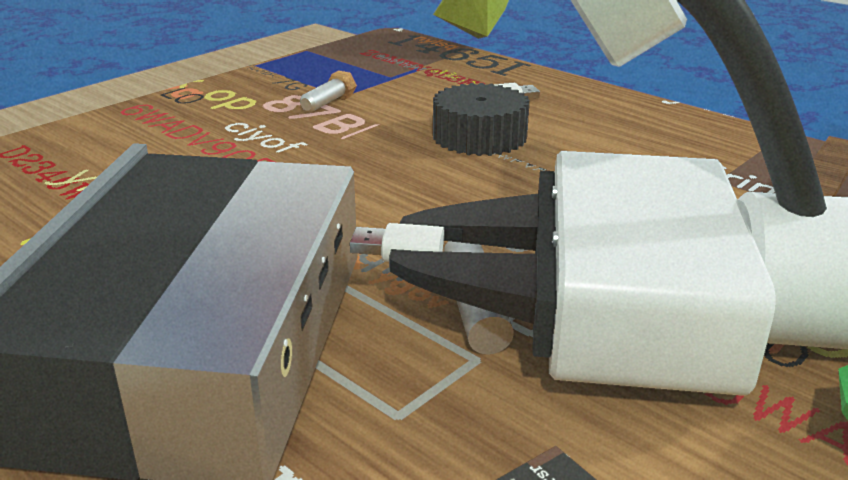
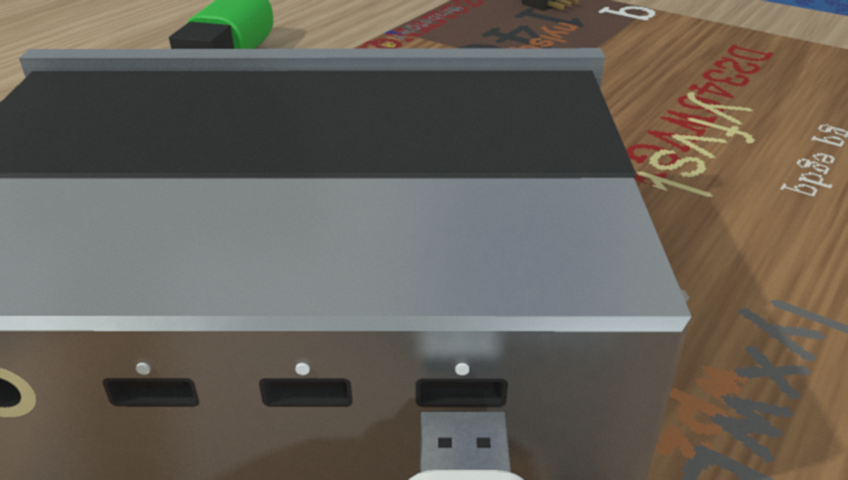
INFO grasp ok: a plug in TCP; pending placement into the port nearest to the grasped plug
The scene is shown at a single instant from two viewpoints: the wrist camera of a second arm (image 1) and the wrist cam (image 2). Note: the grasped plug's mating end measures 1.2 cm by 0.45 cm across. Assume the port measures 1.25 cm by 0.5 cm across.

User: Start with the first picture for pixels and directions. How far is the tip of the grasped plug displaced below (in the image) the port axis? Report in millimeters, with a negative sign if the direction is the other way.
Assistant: -0.1
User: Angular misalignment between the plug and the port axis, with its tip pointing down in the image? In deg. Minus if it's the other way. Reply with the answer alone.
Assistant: 0
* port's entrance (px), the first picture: [338, 239]
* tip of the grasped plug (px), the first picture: [353, 239]
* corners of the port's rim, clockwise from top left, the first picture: [341, 224], [342, 236], [335, 253], [334, 241]
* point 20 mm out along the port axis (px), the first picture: [392, 242]
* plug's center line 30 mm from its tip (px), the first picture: [434, 245]
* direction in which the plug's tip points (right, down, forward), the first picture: [-0.99, -0.07, 0.11]
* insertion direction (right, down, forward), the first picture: [-0.99, -0.07, 0.11]
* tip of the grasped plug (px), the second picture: [462, 420]
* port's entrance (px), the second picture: [461, 392]
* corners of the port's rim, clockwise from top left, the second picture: [419, 381], [503, 381], [501, 404], [420, 404]
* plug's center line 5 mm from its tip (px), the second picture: [463, 449]
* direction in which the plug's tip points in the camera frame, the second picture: [0.01, -0.59, 0.80]
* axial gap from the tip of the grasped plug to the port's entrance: 5.5 mm
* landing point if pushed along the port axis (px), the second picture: [461, 392]
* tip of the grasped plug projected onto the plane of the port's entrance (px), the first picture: [338, 238]
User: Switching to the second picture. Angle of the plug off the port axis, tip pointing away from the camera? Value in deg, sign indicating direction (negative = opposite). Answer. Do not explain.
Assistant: 0
